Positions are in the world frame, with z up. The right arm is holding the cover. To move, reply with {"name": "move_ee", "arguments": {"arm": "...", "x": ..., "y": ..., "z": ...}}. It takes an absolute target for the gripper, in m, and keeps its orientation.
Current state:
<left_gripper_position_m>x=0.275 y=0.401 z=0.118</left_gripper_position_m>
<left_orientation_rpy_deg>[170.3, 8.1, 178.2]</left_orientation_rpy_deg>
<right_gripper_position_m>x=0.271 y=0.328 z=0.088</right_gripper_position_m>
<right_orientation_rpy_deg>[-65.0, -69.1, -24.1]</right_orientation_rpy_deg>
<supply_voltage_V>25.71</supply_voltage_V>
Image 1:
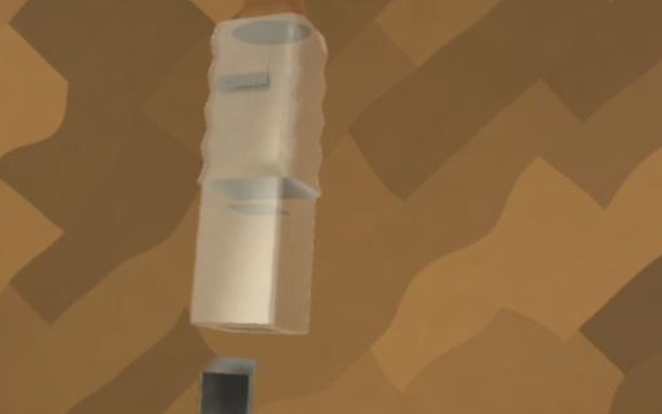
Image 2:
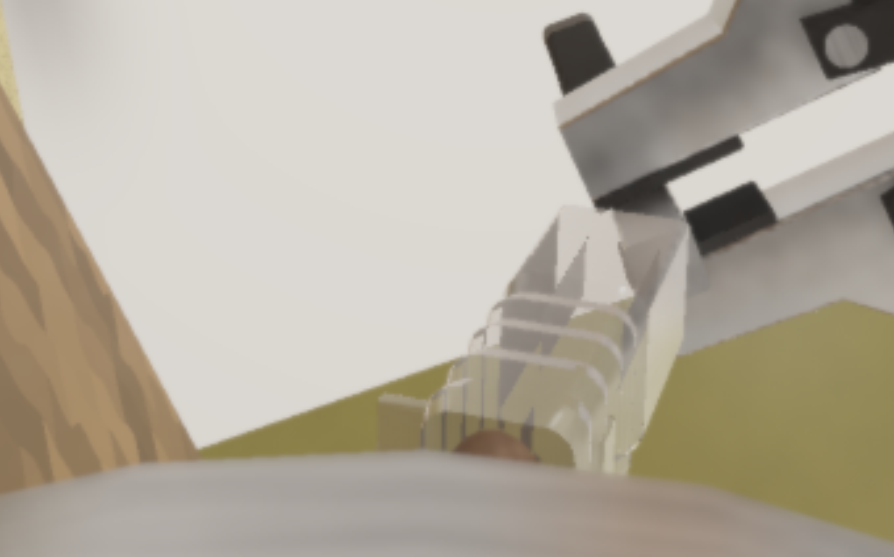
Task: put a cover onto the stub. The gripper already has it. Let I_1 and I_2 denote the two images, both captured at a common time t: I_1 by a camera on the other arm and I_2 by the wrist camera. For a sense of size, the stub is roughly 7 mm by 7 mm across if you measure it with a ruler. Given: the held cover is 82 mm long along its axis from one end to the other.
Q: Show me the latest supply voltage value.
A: 25.71 V
